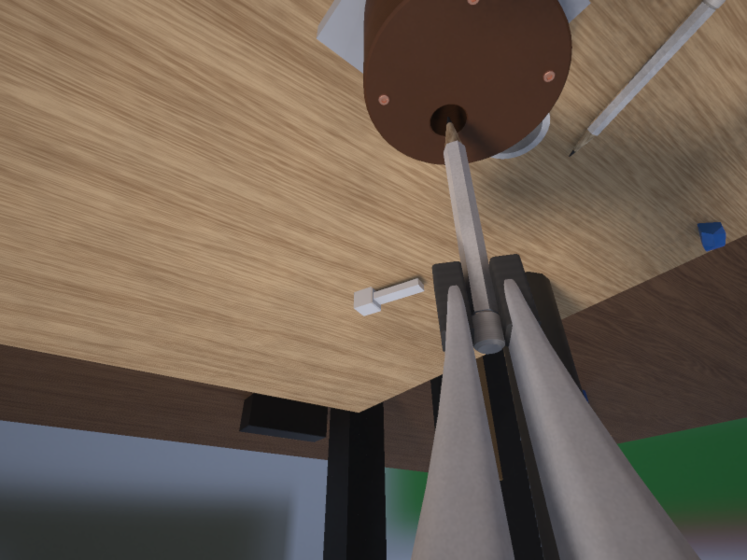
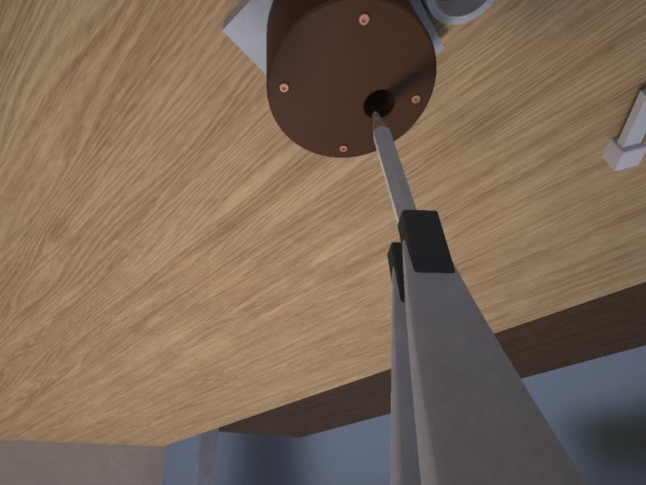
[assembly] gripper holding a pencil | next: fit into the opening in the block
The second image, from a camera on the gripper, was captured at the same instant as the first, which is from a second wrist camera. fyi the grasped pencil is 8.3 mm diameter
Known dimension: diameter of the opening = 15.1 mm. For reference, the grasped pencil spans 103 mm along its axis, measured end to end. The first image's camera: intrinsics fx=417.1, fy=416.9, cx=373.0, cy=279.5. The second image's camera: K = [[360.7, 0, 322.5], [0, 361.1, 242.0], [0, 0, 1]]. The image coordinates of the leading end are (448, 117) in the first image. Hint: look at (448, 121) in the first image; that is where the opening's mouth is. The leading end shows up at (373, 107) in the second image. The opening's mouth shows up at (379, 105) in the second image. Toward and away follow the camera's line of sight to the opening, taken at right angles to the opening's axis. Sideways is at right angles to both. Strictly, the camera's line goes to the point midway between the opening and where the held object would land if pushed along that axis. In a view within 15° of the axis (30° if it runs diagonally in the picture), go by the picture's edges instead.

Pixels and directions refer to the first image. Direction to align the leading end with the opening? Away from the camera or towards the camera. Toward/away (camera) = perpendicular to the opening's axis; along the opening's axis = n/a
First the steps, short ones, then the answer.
The first image: leading end at (448, 117), opening at (448, 121)
The second image: leading end at (373, 107), opening at (379, 105)
Let g be the gap along the axis, d the offset away from the first image's camera, and s the offset to the right in the first image
s ≈ 0.2 mm
In the first image it looks -1.6 mm out along the axis: 0.59 g + 0.8 d = -1.6
In the second image it looks -3.1 mm across the axis (right is positive): 0.94 d + 0.33 s = -3.1
Solving: g = 1.9 mm, d = -3.4 mm
=> Away
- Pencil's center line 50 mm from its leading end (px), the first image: (464, 207)
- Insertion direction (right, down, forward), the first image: [-0.01, -0.83, 0.56]
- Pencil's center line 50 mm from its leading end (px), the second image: (395, 180)
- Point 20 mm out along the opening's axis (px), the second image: (387, 130)
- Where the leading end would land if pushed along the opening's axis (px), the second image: (372, 105)
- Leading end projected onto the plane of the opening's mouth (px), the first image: (447, 114)
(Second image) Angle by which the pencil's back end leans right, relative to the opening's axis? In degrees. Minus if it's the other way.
0
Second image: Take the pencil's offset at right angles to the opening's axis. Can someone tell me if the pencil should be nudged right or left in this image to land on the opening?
It should be nudged right.
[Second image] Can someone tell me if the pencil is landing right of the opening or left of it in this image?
It's landing left of it.
